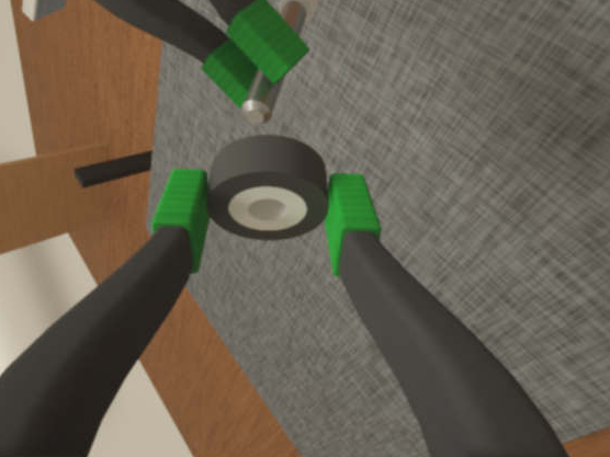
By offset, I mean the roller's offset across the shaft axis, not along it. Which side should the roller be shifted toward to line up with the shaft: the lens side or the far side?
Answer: the far side
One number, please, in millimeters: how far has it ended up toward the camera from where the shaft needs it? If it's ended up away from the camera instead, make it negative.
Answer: +4 mm
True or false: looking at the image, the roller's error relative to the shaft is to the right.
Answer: True
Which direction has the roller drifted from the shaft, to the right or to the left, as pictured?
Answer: It has drifted to the right.
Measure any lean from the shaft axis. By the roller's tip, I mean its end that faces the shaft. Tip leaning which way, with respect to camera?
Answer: Away from the camera.
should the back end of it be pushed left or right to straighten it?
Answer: left
